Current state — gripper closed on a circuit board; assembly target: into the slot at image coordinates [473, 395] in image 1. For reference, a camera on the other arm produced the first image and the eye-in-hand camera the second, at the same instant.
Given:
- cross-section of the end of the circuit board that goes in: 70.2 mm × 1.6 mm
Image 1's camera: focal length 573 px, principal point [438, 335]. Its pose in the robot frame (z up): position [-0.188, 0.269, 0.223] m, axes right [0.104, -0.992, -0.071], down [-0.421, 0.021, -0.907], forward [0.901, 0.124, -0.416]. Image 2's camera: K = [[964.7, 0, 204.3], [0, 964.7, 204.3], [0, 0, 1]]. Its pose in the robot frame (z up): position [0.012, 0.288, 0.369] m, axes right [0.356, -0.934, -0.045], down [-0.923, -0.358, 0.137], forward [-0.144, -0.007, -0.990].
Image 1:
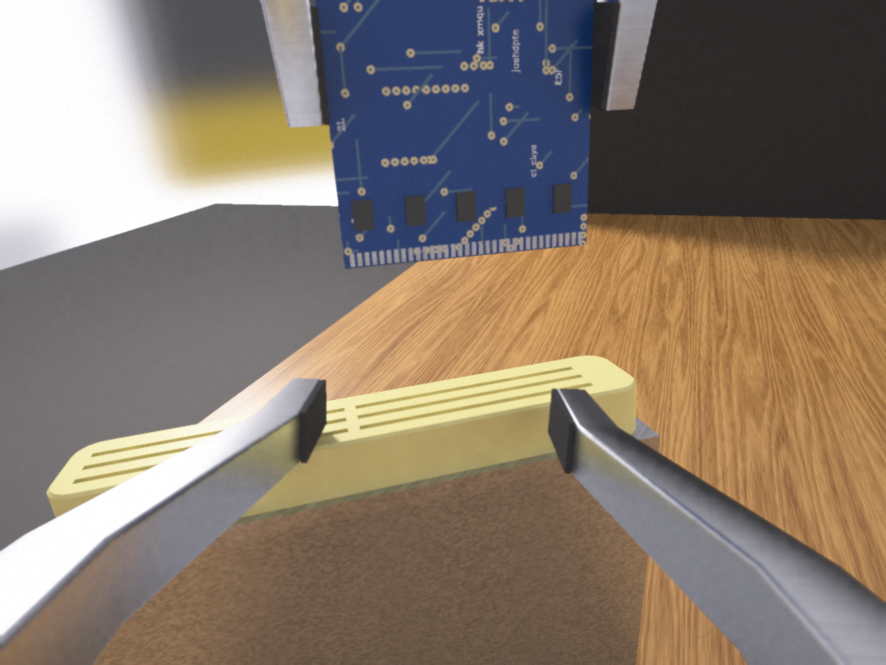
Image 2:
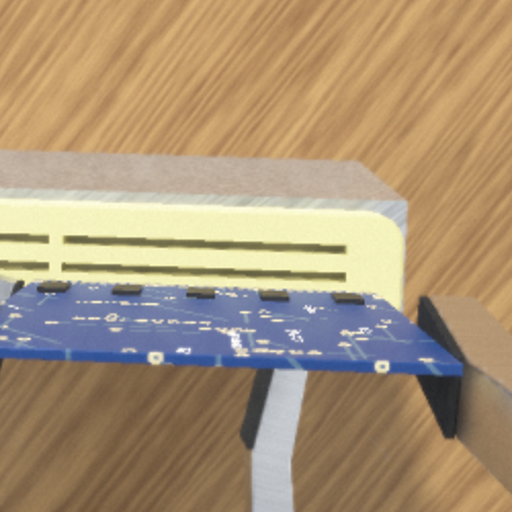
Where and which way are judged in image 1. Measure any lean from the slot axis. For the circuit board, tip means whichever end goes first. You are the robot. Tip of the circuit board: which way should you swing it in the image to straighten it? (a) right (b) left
a
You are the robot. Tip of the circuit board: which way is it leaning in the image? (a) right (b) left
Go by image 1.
b
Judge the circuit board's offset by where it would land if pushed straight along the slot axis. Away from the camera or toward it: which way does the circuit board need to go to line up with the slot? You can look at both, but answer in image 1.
toward
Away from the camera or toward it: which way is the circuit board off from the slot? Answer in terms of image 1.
away
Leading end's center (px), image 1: [469, 256]
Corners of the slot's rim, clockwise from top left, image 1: [359, 415], [578, 374], [581, 377], [360, 418]
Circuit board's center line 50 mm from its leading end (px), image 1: [462, 61]
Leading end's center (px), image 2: [205, 289]
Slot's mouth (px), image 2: [202, 272]
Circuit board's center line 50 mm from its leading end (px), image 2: [203, 335]
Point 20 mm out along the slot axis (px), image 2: [199, 281]
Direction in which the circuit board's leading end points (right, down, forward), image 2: [0.01, -0.05, 1.00]
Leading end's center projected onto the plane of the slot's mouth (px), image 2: [212, 267]
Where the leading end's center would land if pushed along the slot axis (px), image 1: [480, 392]
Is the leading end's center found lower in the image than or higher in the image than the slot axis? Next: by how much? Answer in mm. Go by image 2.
Higher, 1 mm
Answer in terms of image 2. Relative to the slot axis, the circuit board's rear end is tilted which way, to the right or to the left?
Right
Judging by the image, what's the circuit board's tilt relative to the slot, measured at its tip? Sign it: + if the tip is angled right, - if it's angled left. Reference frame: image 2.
-2°
